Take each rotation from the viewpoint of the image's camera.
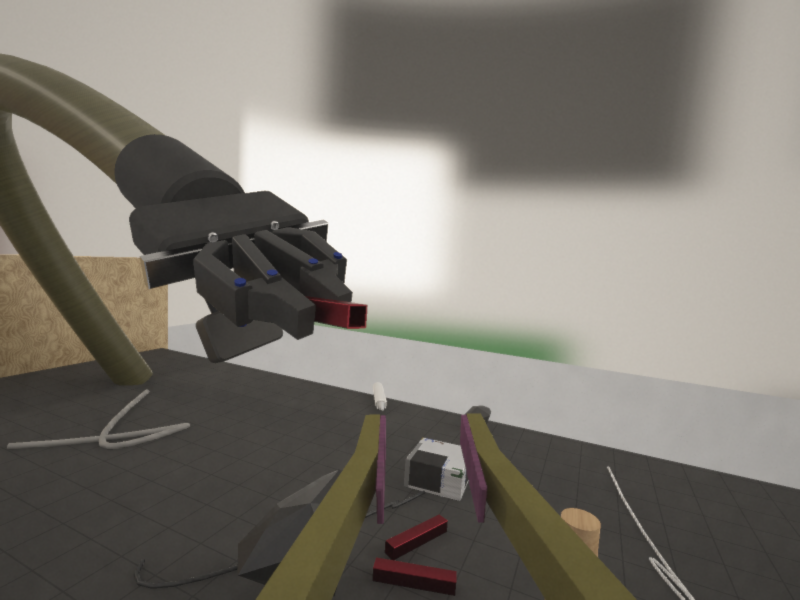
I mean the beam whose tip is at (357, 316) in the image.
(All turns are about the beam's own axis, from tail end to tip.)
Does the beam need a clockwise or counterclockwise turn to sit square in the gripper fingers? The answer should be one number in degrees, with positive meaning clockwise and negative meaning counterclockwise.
-18
